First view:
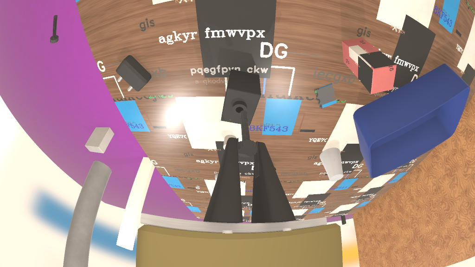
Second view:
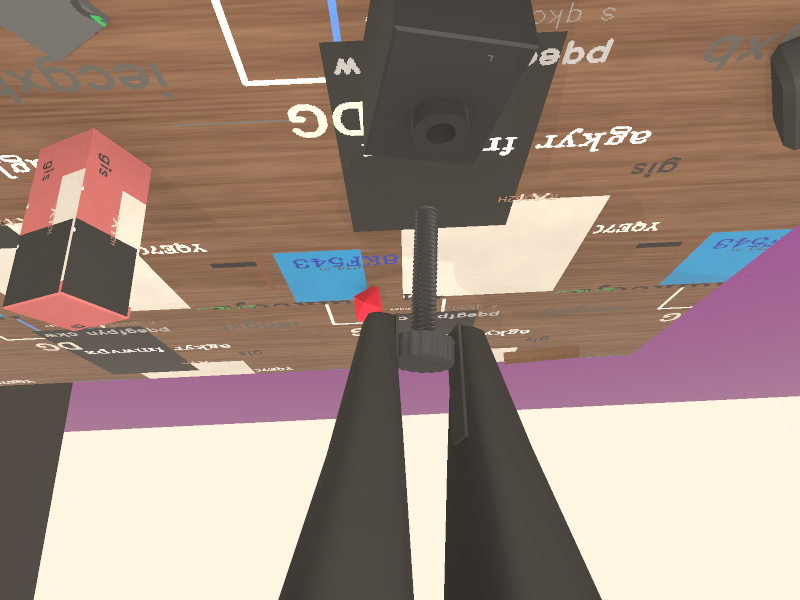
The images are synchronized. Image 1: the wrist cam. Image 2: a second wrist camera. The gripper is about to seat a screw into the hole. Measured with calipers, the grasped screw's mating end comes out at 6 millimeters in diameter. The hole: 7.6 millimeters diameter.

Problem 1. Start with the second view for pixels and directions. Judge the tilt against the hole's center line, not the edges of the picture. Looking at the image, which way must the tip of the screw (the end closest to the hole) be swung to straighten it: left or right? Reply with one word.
left
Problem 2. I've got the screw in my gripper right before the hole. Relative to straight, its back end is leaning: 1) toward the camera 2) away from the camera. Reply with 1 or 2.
1
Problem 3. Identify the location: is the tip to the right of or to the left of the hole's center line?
left
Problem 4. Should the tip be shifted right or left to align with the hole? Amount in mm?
right, 5.1 mm
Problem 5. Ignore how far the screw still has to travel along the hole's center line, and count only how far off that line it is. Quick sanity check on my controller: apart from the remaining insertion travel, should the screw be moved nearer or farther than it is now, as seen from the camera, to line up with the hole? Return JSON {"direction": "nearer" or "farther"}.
{"direction": "nearer"}
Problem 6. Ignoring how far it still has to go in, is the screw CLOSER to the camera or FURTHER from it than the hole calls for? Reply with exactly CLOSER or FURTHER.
FURTHER
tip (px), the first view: x=243, y=112
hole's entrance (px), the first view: x=239, y=109
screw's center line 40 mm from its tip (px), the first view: x=247, y=151
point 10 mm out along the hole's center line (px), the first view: x=239, y=117
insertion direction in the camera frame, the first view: [0.05, -0.75, 0.66]
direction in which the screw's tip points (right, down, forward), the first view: [-0.04, -0.77, 0.64]
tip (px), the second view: x=426, y=211
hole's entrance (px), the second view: x=441, y=133
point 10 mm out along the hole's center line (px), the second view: x=444, y=167
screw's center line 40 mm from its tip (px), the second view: x=422, y=363
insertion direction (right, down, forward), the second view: [-0.05, -0.92, 0.38]
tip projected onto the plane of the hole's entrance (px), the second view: x=423, y=160
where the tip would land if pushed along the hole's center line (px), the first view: x=244, y=101
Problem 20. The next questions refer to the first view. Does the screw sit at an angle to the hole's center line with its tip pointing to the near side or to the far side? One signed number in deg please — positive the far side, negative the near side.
-1
